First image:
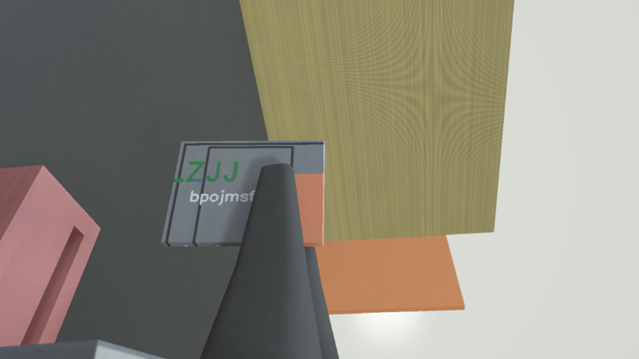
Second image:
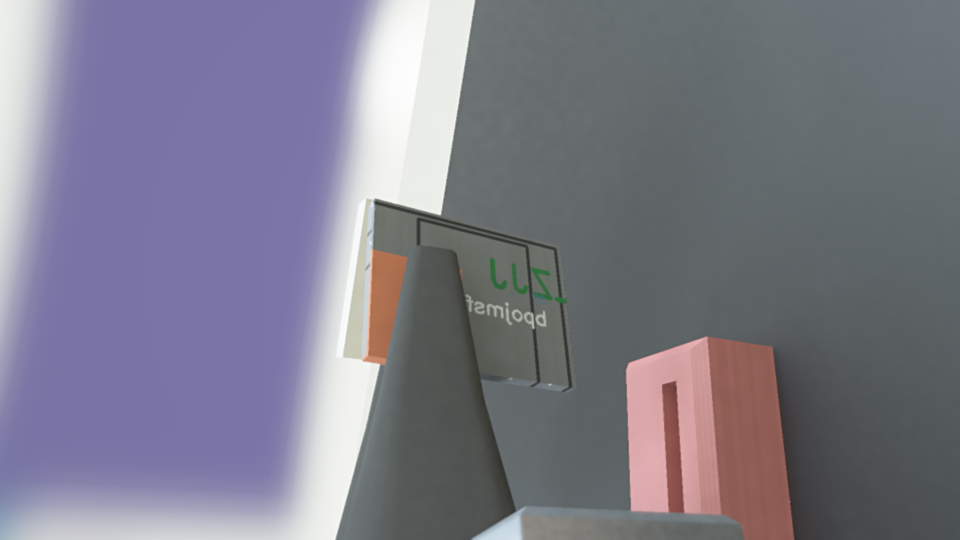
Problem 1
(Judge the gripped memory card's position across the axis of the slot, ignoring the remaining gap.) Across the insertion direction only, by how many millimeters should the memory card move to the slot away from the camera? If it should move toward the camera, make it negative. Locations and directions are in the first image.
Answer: -12 mm

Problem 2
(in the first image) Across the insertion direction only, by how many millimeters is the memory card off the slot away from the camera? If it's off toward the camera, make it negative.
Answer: +12 mm

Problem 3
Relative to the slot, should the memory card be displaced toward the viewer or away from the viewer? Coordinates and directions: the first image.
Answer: Toward the viewer

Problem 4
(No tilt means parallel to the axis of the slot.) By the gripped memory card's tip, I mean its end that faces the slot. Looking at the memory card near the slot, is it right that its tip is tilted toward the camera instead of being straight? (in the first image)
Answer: Yes

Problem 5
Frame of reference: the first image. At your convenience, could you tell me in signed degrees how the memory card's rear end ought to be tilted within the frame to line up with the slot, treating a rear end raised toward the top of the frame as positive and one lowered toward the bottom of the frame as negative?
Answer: +4°

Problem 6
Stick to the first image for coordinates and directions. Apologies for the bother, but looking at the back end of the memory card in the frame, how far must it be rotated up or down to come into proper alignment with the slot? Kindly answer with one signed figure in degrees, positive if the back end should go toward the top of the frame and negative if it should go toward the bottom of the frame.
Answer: +4°

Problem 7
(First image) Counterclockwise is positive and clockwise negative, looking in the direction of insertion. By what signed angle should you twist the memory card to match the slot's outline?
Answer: -10°

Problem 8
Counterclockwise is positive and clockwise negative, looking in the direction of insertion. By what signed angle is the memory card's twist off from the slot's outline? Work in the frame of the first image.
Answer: +10°

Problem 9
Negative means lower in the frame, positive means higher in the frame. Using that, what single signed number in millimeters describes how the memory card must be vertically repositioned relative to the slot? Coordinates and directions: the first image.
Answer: -18 mm

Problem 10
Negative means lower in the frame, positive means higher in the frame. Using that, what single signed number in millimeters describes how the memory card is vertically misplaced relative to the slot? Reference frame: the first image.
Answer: +18 mm
